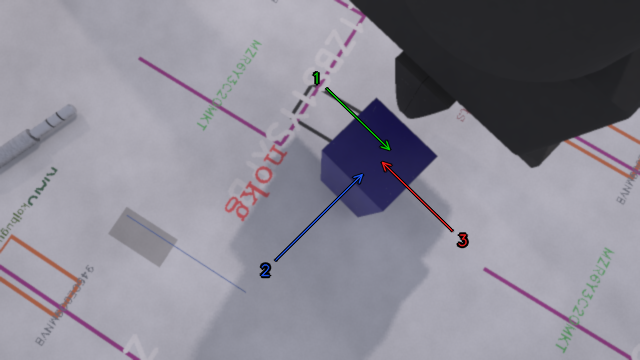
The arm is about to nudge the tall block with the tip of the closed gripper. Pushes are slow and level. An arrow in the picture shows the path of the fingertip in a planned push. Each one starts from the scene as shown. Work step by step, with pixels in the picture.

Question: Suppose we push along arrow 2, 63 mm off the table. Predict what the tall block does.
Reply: Center of mass: (364, 171)
Path: (275, 260) to (362, 174)
The push is 63 mm up, and the edge of the base is 15 mm past the center of mass.
Tipping takes table friction over about 0.2, and most tables have more.
Answer: It starts to tip over.

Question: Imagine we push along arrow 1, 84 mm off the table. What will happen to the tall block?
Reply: Center of mass: (364, 171)
Path: (326, 88) to (389, 149)
The push is 84 mm up, and the edge of the base is 17 mm past the center of mass.
Tipping takes table friction over about 0.2, and most tables have more.
Answer: It starts to tip over.
